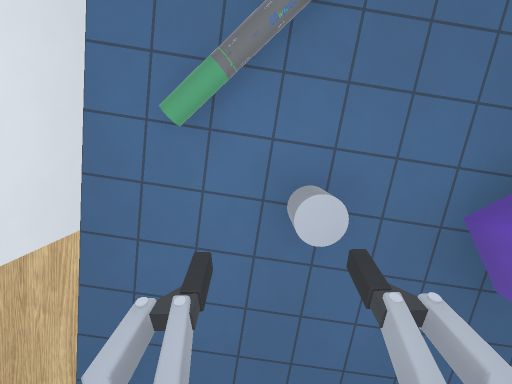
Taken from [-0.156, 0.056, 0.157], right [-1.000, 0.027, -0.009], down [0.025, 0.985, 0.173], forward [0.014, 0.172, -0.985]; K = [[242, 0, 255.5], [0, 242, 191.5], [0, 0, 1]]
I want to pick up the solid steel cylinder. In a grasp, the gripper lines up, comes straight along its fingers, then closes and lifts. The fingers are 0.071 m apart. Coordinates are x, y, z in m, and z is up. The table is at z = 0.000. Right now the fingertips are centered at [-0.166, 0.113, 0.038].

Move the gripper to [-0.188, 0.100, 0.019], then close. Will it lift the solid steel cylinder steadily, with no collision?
Yes

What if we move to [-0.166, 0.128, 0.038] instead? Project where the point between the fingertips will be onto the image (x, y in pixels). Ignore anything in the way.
[279, 285]

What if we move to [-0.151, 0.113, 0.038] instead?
[250, 260]
